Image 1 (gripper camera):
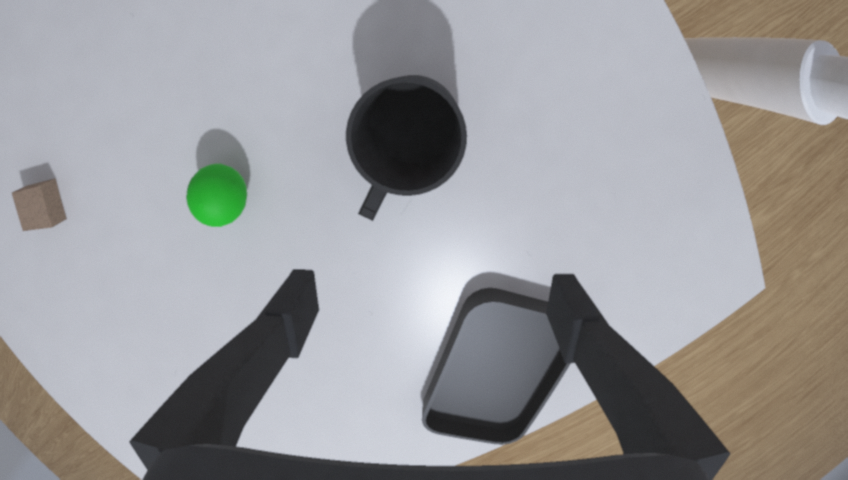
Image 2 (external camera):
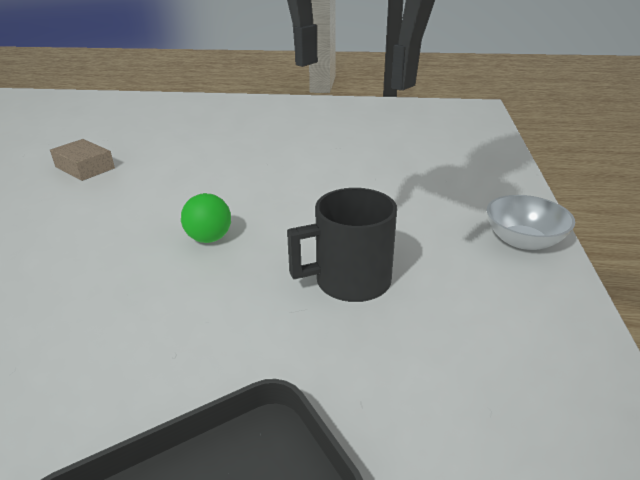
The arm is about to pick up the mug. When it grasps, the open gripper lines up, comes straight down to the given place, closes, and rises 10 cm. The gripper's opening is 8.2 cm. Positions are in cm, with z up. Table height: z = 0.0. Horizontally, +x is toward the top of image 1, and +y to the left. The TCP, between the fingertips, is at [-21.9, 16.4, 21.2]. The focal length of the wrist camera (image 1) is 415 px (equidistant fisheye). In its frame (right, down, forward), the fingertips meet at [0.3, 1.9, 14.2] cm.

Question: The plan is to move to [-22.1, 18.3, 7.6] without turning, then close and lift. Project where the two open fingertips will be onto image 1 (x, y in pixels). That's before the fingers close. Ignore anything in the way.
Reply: [344, 187] and [469, 188]

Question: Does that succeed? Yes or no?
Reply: No
